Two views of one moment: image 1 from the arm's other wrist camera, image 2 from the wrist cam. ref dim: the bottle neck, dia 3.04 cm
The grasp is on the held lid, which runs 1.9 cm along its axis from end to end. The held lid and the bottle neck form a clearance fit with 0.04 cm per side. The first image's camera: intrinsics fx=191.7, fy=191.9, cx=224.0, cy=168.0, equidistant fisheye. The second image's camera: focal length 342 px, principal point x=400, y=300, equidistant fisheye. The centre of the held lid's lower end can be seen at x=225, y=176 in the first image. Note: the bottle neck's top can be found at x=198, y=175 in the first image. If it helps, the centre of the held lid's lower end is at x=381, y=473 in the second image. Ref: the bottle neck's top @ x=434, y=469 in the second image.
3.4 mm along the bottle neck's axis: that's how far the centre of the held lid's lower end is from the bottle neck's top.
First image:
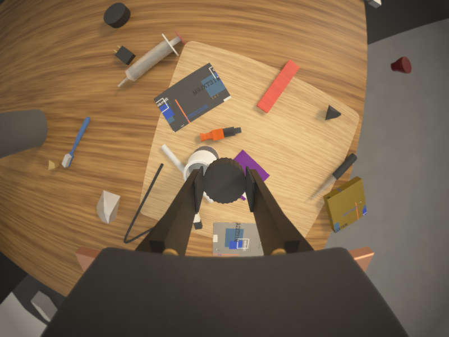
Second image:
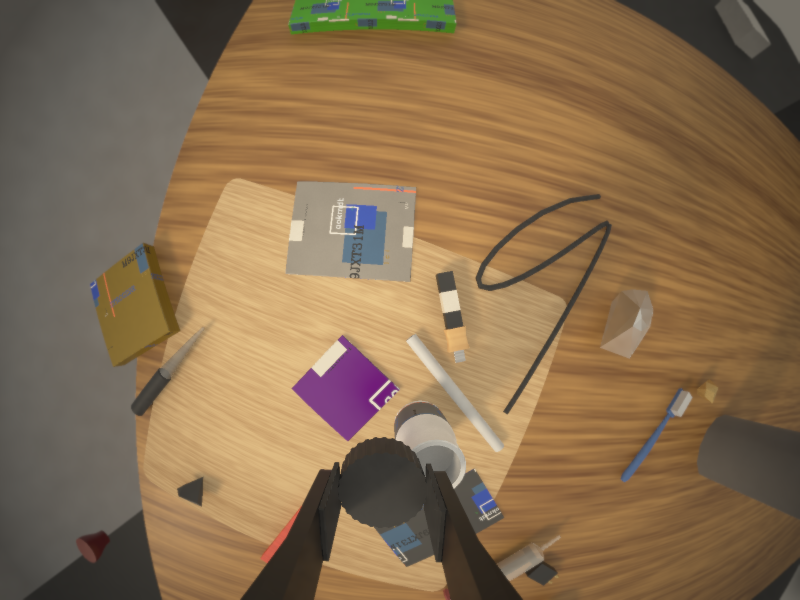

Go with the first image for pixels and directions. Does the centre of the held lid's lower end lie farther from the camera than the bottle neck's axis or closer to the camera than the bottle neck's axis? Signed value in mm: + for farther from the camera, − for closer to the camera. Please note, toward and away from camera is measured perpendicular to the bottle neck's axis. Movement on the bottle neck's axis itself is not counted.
-5
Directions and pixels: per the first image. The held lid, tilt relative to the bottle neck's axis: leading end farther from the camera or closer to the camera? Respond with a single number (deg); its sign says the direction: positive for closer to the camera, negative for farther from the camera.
0.4
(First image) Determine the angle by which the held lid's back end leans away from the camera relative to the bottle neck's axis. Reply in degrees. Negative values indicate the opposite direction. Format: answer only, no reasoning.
0.4
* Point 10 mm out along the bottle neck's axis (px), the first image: x=197, y=179
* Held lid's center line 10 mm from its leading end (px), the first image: x=224, y=180
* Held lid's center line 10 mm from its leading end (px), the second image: x=382, y=482
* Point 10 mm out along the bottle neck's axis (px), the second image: x=438, y=478
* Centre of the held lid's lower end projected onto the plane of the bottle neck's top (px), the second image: x=381, y=470
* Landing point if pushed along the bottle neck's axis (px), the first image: x=225, y=175
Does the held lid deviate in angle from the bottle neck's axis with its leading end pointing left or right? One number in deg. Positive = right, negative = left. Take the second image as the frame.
-2.1
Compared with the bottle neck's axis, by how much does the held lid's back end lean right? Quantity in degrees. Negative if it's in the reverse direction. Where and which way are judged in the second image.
2.1
